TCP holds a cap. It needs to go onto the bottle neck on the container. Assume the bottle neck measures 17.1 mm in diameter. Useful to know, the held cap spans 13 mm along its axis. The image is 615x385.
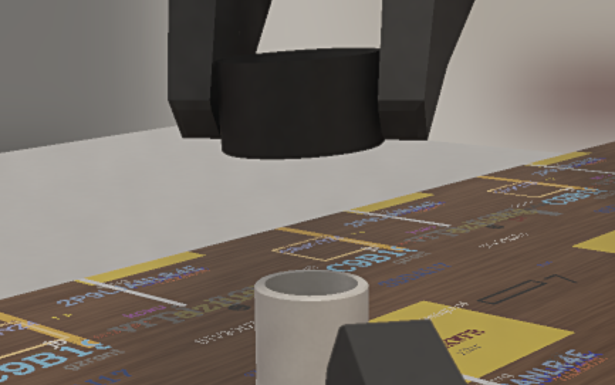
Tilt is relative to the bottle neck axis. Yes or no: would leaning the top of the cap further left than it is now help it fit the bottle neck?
no
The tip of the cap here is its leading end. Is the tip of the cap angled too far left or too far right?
Too far right
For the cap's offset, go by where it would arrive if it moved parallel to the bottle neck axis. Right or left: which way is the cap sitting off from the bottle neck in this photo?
left
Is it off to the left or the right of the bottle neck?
left
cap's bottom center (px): (302, 146)
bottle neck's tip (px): (311, 283)
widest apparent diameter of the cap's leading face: 163 px
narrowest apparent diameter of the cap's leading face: 23 px
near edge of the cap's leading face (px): (302, 158)
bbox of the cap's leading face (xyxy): [222, 134, 384, 159]
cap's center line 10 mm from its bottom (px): (298, 78)
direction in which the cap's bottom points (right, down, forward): [0.07, 0.98, 0.19]
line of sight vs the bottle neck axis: 74.9°
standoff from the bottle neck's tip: 20.6 mm
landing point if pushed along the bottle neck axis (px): (304, 282)
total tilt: 2.6°
